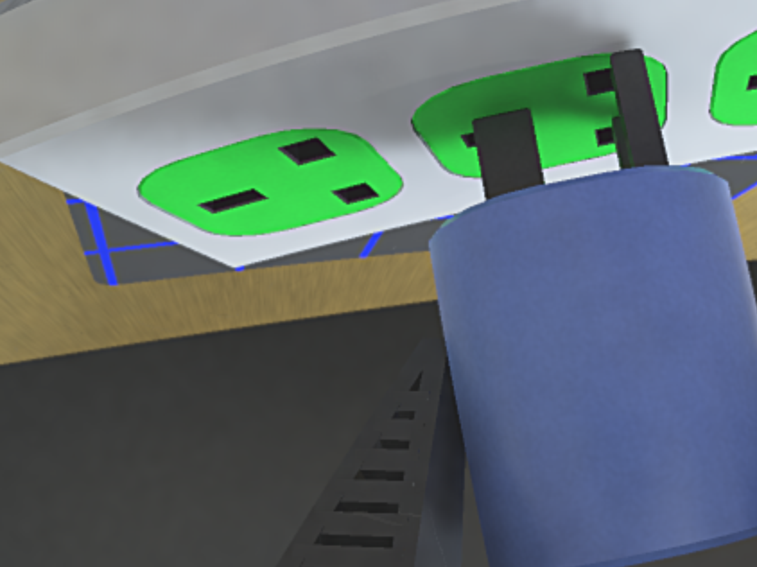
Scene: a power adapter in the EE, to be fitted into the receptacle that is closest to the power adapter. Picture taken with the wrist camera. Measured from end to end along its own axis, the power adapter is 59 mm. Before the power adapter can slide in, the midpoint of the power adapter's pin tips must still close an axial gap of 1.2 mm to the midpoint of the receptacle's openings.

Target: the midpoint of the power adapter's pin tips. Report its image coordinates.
(556, 105)
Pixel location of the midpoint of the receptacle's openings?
(547, 123)
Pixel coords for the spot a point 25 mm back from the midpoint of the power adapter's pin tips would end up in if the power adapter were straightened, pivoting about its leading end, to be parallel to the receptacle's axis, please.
(591, 282)
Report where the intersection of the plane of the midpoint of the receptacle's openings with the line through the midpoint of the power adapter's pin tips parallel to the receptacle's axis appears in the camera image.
(554, 97)
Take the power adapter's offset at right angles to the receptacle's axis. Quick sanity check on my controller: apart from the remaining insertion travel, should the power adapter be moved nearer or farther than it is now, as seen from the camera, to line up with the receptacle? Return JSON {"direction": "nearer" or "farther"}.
{"direction": "farther"}
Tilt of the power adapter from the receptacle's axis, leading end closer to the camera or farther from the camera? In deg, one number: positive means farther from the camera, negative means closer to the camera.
0
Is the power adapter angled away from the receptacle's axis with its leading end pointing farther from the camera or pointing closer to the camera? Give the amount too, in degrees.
0°
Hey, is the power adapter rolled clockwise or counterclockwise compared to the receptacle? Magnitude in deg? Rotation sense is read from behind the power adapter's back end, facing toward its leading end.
2° clockwise
